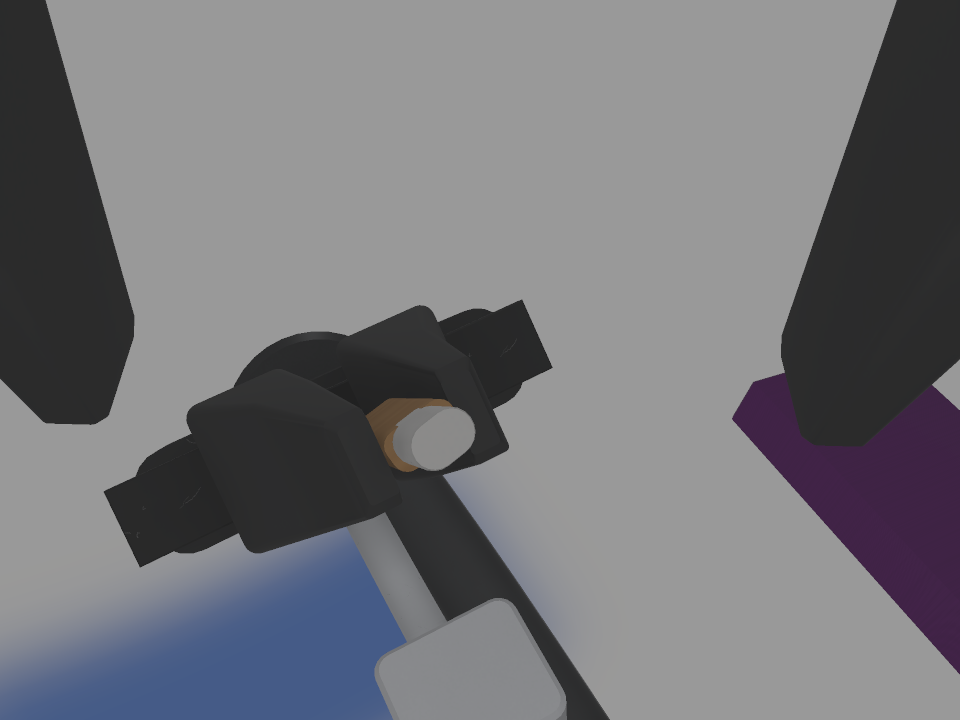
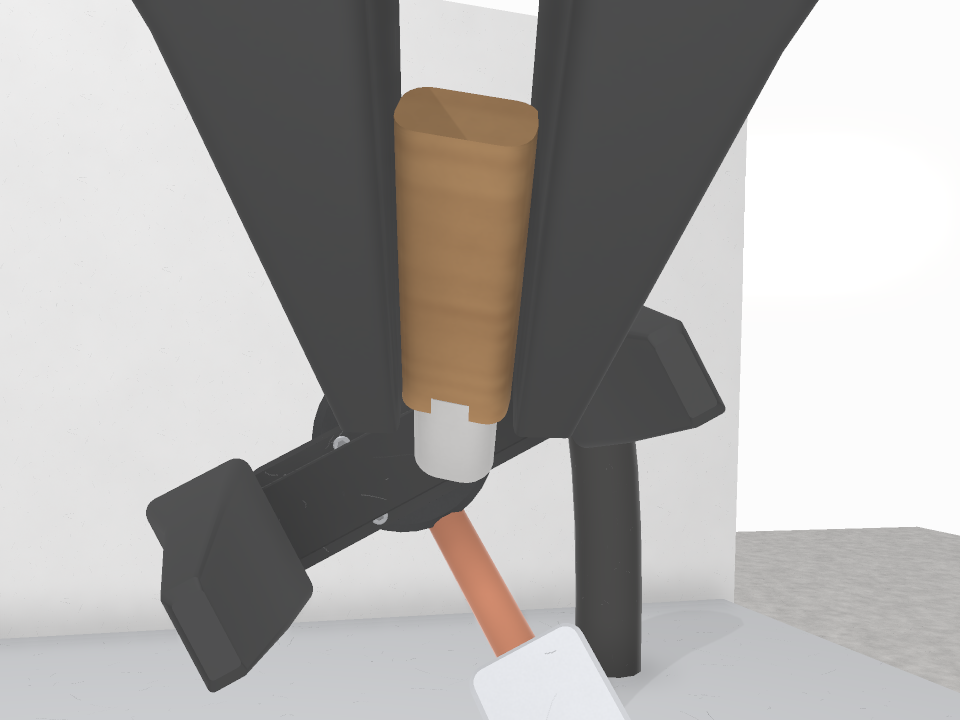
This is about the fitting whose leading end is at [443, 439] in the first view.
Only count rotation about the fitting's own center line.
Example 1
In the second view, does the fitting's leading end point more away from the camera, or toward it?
away
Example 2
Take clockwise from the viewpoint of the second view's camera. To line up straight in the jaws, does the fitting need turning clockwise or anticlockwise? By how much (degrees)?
anticlockwise, 12.0°
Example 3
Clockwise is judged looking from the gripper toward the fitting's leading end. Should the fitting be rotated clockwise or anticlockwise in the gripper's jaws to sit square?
anticlockwise
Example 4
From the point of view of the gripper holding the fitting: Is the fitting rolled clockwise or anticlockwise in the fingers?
clockwise
